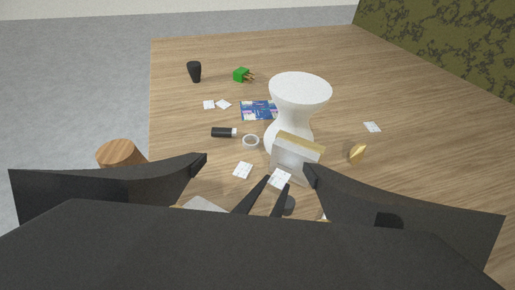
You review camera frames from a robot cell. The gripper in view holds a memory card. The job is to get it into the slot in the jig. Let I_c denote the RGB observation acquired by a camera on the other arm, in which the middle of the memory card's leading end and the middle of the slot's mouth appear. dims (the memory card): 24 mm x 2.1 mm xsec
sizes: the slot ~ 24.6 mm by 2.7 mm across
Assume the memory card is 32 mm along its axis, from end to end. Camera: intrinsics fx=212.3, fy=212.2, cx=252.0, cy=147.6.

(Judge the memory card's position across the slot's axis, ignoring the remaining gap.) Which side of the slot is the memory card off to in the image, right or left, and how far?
Right, 2.9 mm

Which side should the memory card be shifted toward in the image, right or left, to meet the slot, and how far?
Left, 2.9 mm

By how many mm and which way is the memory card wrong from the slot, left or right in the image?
2.9 mm right
